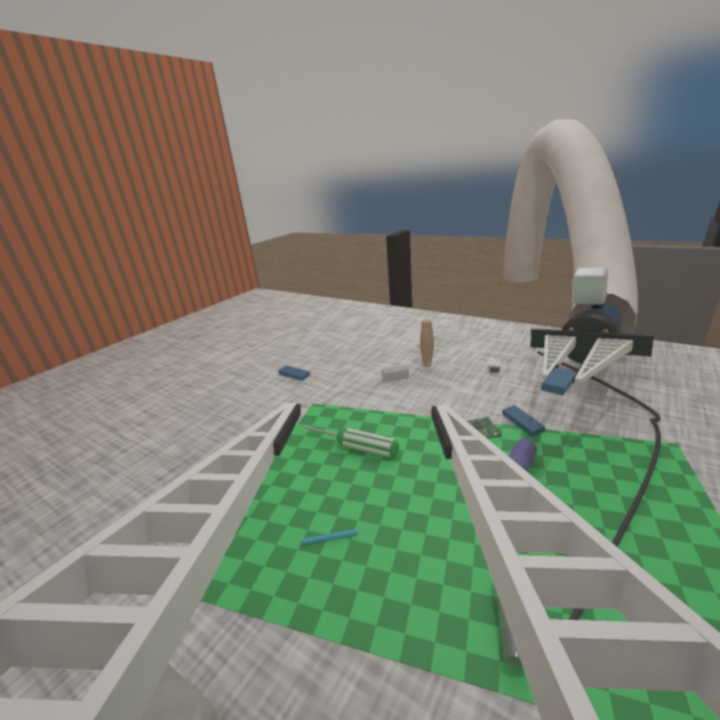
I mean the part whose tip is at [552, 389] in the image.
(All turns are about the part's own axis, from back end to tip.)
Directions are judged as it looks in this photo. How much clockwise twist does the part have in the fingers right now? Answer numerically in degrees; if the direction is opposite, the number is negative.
7

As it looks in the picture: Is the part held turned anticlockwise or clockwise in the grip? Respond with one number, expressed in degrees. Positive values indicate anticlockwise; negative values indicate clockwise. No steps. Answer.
-7

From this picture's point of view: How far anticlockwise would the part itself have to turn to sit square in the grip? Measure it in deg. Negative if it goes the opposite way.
7
